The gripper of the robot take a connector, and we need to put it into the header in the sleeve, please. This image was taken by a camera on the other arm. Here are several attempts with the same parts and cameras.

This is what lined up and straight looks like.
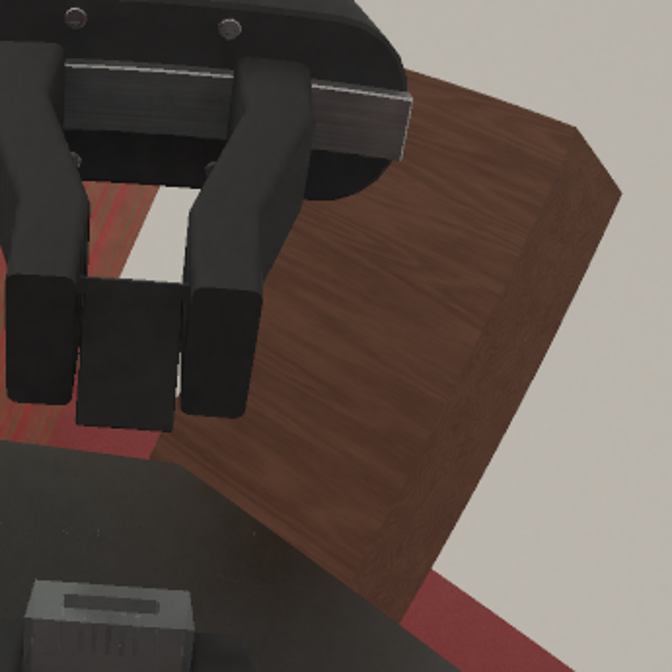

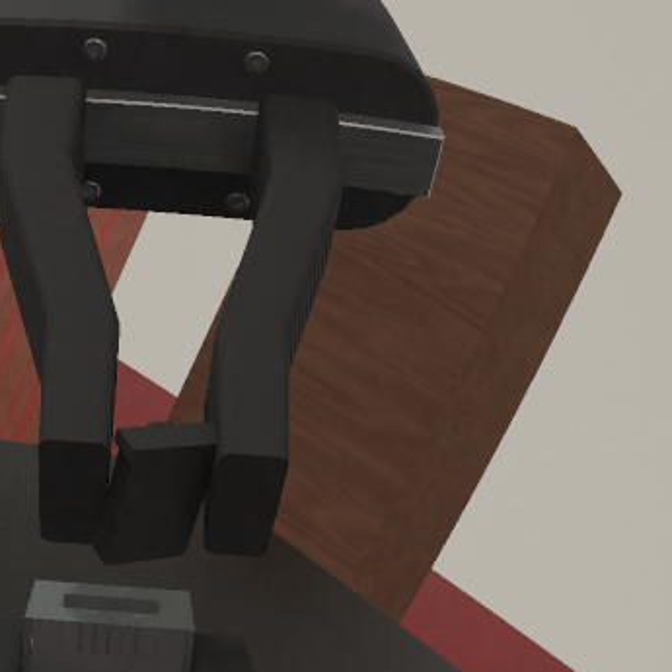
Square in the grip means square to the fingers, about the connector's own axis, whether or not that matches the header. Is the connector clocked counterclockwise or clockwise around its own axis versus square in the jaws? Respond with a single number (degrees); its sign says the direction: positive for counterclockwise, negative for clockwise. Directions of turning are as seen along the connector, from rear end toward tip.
29

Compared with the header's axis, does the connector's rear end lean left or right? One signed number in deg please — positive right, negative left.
10

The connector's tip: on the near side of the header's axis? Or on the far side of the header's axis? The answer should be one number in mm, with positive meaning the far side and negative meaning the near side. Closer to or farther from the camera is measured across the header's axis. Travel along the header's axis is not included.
0.9
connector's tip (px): (138, 551)
